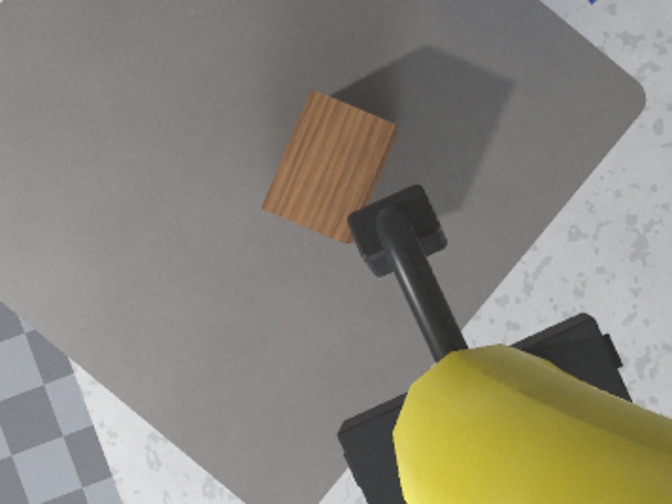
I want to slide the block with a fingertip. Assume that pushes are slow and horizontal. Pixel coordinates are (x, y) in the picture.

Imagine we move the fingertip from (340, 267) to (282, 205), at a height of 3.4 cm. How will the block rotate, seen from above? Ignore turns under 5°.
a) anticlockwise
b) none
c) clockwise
c
